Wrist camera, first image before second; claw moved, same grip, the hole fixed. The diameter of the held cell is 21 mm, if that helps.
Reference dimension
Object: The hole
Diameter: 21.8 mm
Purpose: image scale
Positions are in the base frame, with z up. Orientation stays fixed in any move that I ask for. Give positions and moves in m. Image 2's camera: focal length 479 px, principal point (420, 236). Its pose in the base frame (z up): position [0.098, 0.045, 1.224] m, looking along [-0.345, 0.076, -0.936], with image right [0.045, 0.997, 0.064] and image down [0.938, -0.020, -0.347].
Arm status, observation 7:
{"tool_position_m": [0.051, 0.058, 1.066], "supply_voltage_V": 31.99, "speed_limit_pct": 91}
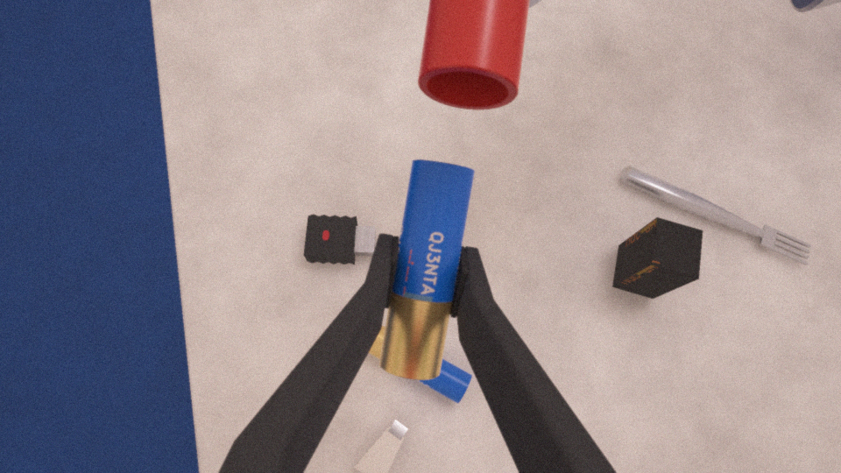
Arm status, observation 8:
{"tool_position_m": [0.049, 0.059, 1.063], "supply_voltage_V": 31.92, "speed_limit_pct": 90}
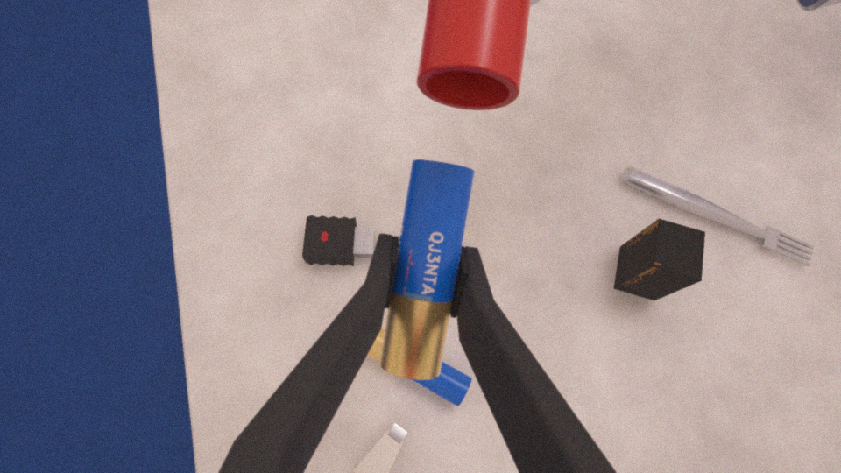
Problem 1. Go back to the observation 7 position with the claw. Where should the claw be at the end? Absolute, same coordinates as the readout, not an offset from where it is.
[0.051, 0.058, 1.066]
